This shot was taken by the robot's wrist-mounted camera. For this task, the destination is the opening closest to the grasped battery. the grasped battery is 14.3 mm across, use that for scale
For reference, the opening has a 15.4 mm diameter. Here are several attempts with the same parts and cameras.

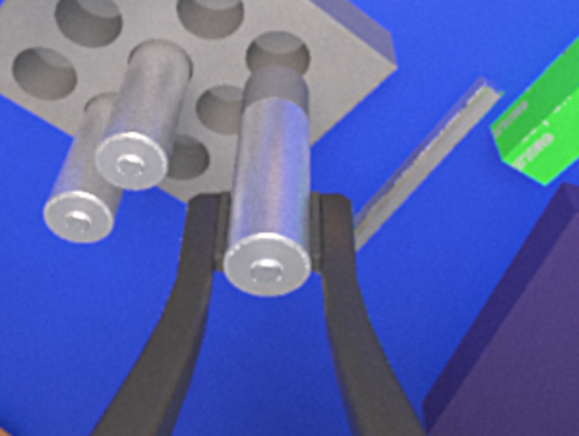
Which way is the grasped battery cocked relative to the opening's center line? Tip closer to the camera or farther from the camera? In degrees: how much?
0.0°
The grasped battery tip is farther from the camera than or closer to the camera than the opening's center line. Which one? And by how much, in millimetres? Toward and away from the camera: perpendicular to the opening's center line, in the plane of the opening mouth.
0.0 mm
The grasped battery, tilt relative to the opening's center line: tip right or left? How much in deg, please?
0.0°

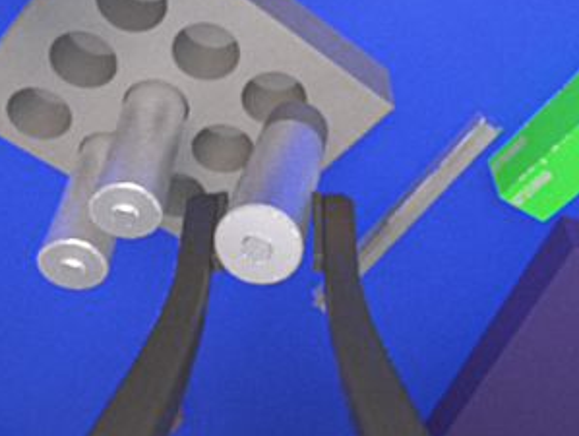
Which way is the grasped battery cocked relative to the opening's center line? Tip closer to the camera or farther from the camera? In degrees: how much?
15.7° farther
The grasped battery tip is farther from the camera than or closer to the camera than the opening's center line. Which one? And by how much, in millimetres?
1.8 mm farther
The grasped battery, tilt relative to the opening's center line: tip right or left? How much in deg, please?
7.3° right

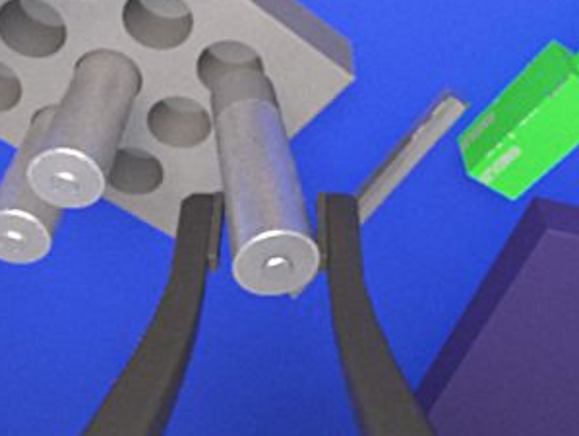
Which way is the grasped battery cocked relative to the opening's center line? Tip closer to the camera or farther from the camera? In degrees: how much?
2.1° farther
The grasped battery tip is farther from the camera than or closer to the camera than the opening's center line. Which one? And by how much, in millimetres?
1.7 mm farther
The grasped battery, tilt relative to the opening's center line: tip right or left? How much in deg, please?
10.2° left

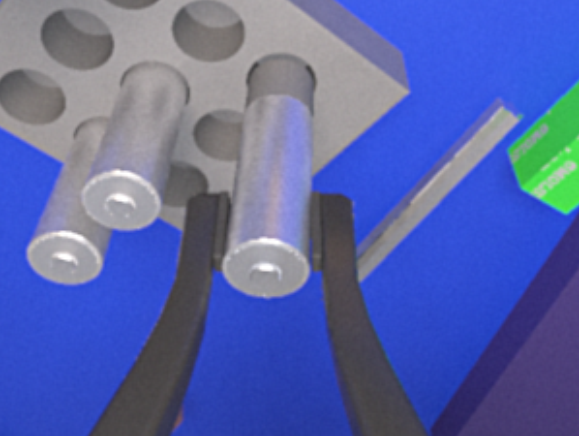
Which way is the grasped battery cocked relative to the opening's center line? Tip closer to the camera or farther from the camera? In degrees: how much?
2.4° closer
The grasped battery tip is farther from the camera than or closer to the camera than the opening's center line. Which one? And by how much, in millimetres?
0.4 mm farther
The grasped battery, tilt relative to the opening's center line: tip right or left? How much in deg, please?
1.1° right

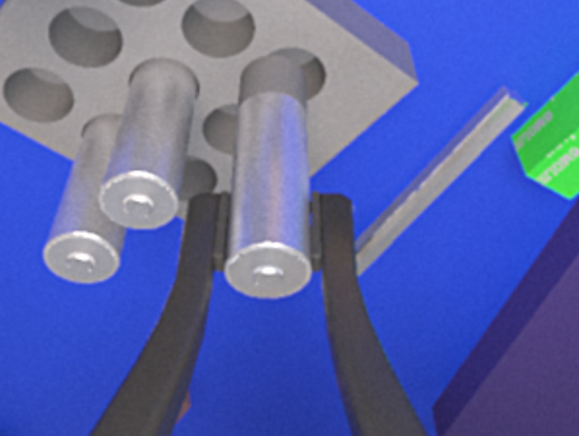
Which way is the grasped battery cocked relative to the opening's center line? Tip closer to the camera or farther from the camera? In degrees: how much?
2.8° closer
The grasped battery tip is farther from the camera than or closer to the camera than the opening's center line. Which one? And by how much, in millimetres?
0.1 mm farther
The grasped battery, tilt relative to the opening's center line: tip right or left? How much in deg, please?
0.4° right

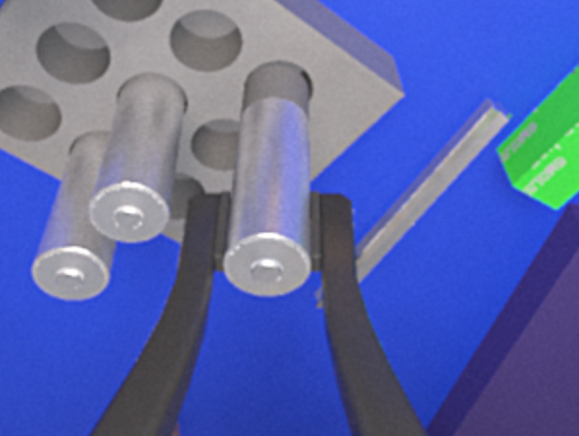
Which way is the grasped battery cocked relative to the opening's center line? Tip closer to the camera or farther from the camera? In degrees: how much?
0.2° closer
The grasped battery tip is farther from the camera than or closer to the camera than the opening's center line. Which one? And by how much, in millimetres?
0.0 mm
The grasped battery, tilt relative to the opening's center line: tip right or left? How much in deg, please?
3.1° right
